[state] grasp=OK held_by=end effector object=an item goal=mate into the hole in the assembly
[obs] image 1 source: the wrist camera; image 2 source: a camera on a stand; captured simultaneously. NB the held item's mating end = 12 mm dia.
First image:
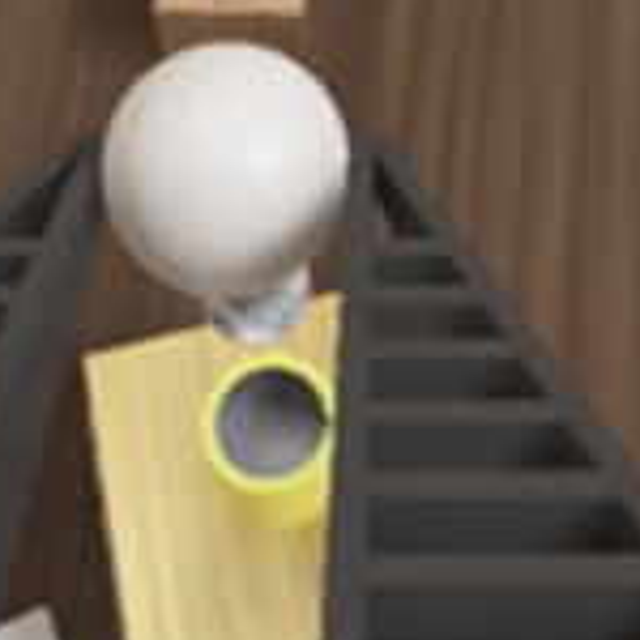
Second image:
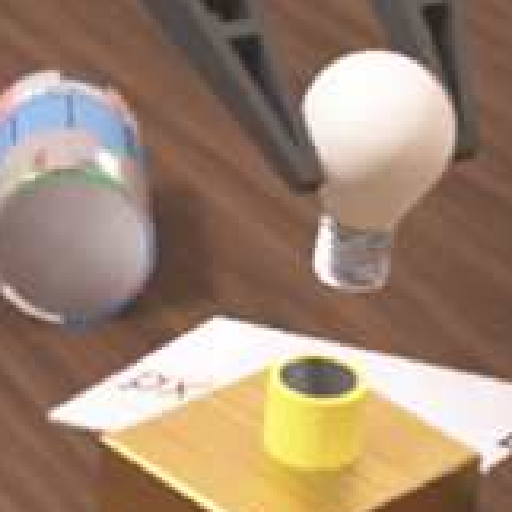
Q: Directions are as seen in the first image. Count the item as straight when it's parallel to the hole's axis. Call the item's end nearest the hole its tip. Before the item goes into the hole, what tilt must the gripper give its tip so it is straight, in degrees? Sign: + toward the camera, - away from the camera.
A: -4.2°

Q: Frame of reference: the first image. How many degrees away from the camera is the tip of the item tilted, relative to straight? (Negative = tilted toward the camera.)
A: -4.2°

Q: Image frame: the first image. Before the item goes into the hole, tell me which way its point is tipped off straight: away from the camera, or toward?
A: Toward

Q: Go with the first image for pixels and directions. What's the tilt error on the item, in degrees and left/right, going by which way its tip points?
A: 2.1° right

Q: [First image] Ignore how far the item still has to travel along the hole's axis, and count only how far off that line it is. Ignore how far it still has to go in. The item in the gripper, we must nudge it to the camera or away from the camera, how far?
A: To the camera, 5.3 mm.

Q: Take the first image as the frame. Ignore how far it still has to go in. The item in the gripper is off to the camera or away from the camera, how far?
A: Away from the camera, 5.3 mm.
